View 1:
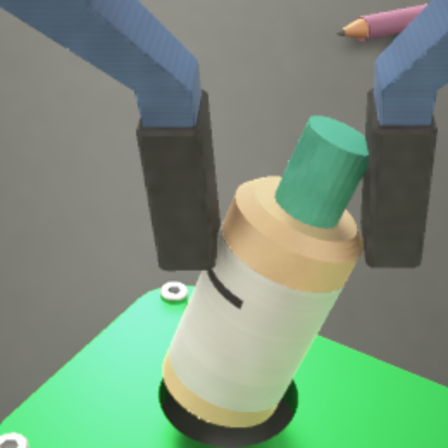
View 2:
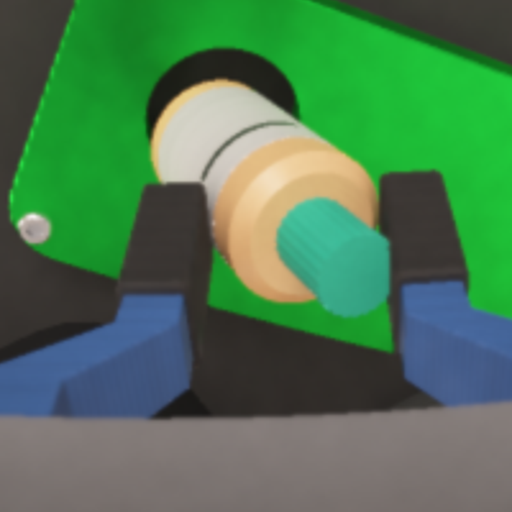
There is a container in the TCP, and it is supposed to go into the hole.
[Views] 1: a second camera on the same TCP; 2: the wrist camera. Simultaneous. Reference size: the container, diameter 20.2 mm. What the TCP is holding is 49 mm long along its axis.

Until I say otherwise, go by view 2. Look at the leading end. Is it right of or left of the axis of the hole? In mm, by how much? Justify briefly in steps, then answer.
Leading end at (211, 140), hole at (223, 120)
Gap along the axis ≈ 2.6 mm
Pushed straight in, it lands at (210, 134)
Its miss has a component of 14.0 px left
Scale that way ≈ 6.4 px/mm
Offset = 14.0 / 6.4 = 2.2 mm
So: Left, 2.2 mm

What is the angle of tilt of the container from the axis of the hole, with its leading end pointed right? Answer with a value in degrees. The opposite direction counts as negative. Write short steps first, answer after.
Leading end at (211, 140)
30 mm back along its center line: (288, 212)
If it were straight, that would be at (223, 241)
The difference has a component of 69.0 px right
At about 7.92 px/mm, that's 69.0 / 7.92 = 8.7 mm
Its rear end leans asin(8.7 / 30) = 17° that way, so its leading end points left
So: -17

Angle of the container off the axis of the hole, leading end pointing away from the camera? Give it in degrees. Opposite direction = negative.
4

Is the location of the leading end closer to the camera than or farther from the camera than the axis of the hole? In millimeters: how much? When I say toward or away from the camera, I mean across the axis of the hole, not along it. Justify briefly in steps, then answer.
View 2: leading end at (211, 140), hole at (223, 120)
View 1: leading end at (217, 390), hole at (229, 393)
Let g be the gap along the axis, d the offset away from view 2's camera, and s the offset to the right in view 2
s ≈ -2.2 mm
In view 2 it looks 2.9 mm out along the axis: 0.41 g + 0.91 d + 0.02 s = 2.9
In view 1 it looks 0.3 mm out along the axis: 0.69 g - 0.72 d + 0.03 s = 0.3
Solving: g = 2.7 mm, d = 2.0 mm
So: Farther, 2.0 mm
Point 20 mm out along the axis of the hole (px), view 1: (237, 304)
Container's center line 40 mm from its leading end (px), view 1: (314, 192)
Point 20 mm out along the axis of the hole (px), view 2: (231, 179)
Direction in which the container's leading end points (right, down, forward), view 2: [-0.40, -0.18, 0.90]
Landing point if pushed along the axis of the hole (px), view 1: (216, 401)
